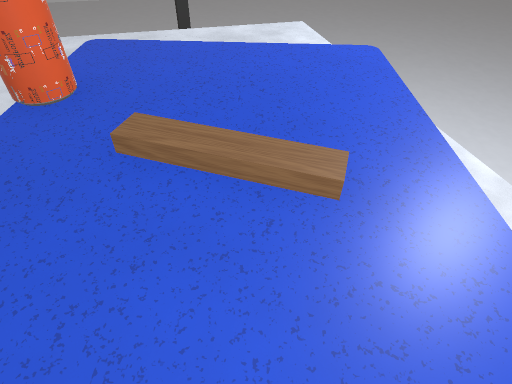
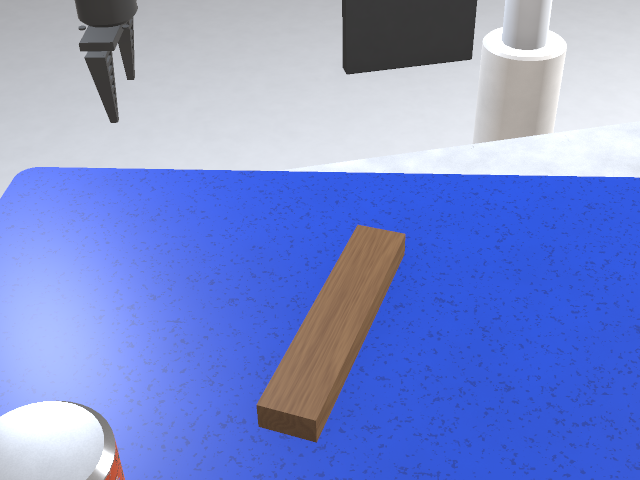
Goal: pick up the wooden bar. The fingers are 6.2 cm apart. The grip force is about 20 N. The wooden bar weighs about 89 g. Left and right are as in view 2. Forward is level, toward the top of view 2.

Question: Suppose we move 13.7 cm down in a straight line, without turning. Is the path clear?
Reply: No
